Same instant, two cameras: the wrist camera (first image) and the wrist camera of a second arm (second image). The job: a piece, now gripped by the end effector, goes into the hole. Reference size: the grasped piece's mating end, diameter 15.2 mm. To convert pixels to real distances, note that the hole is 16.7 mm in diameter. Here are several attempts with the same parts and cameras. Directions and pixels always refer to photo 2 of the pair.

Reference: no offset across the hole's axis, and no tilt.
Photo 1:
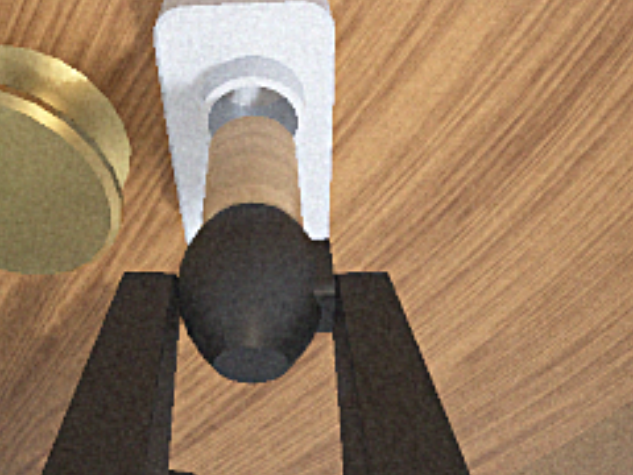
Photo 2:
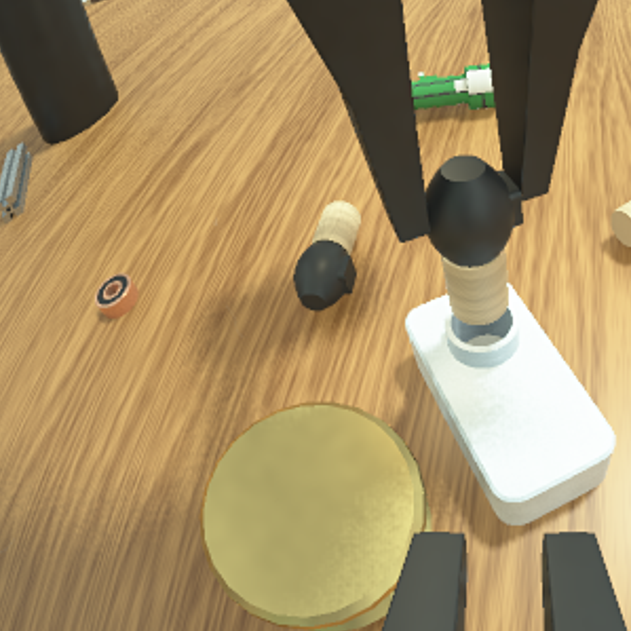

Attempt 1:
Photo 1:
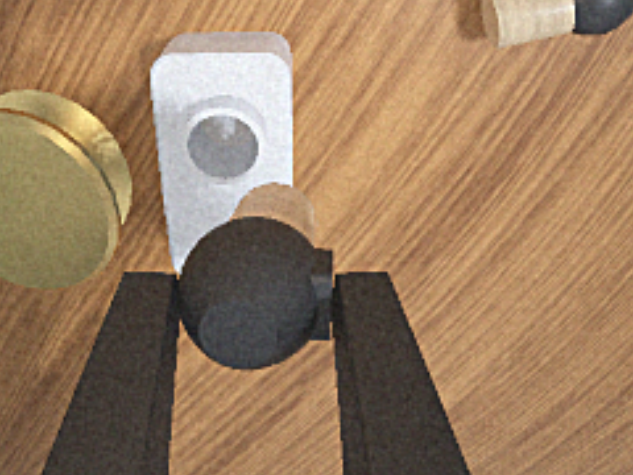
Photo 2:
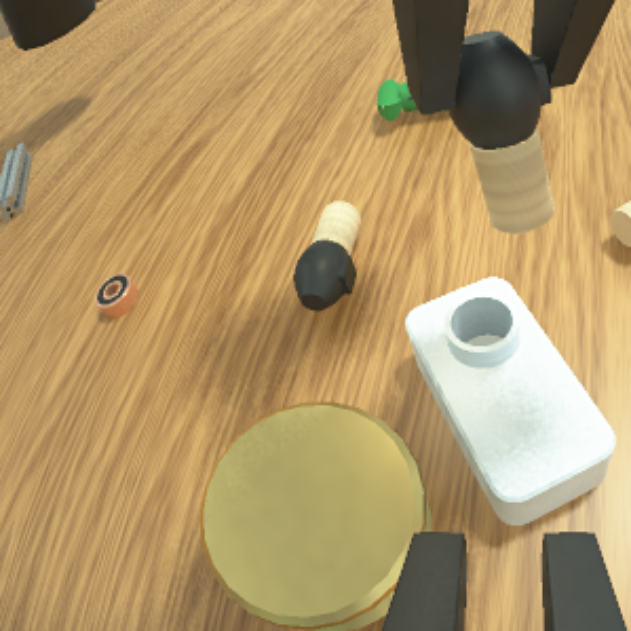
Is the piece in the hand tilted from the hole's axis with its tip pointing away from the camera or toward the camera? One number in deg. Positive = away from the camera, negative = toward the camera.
-12
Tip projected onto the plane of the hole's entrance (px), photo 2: [525, 301]

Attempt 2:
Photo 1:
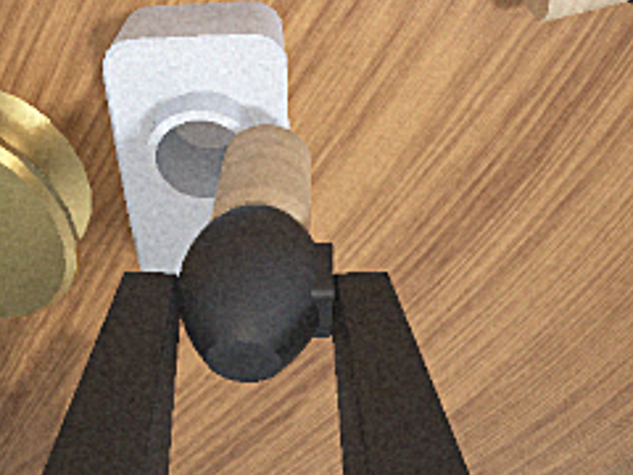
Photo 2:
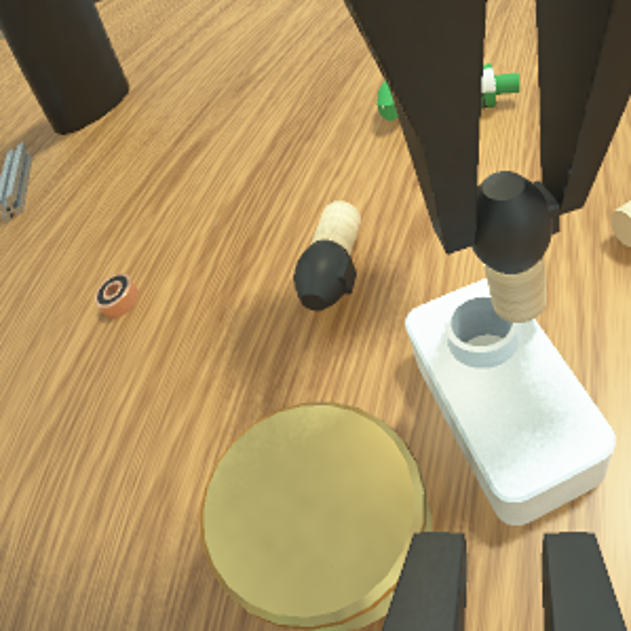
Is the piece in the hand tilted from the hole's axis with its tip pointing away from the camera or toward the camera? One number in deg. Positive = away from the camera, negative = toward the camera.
+4
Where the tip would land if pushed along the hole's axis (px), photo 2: [519, 302]
